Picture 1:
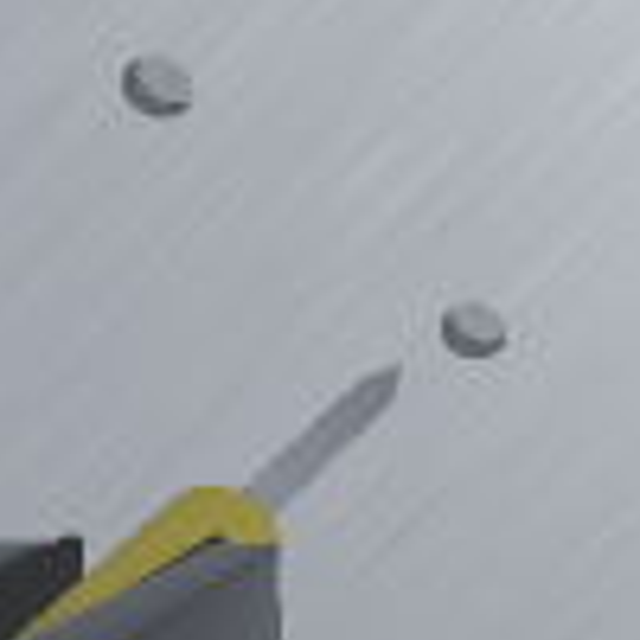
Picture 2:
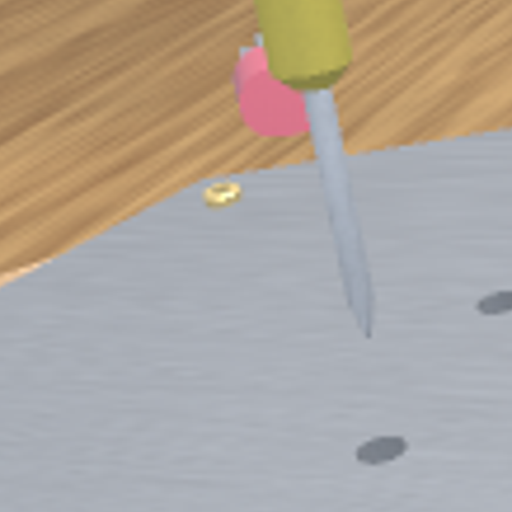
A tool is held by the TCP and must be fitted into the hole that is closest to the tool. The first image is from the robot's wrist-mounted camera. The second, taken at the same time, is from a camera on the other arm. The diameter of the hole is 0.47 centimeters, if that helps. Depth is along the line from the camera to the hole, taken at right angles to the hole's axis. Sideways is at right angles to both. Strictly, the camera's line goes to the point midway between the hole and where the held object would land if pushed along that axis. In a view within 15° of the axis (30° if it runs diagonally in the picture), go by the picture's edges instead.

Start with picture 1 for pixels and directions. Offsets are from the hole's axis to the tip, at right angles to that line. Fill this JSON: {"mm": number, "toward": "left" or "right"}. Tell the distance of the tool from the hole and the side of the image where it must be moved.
{"mm": 3.1, "toward": "right"}
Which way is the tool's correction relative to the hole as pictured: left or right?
Right
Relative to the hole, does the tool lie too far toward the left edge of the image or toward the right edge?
It lies too far toward the left edge.
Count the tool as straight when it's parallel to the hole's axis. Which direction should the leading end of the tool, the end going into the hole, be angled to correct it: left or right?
left
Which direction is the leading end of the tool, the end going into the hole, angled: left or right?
right
